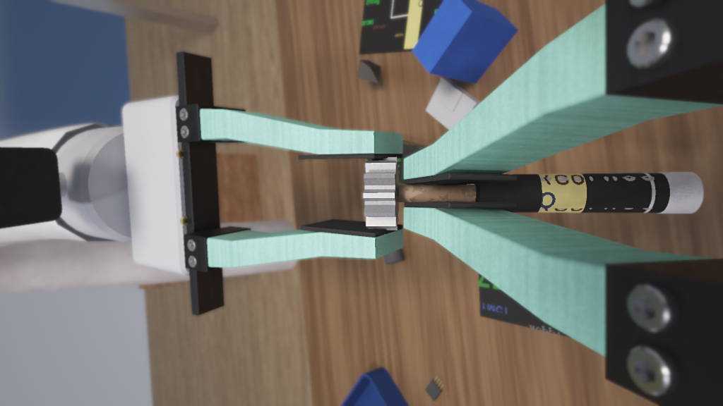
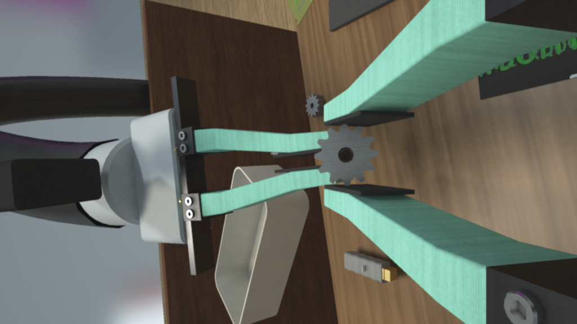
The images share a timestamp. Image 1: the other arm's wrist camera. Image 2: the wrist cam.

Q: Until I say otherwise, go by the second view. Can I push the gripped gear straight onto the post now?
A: Yes. It's lined up and straight, so slide it straight on.
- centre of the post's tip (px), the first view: (398, 193)
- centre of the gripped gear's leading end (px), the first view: (397, 193)
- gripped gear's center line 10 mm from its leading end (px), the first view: (370, 193)
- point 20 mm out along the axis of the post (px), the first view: (345, 193)
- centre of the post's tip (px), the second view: (345, 155)
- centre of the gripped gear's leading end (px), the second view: (345, 155)
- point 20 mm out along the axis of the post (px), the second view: (345, 154)
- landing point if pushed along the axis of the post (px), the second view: (345, 155)
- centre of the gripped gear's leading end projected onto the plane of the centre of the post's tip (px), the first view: (398, 193)
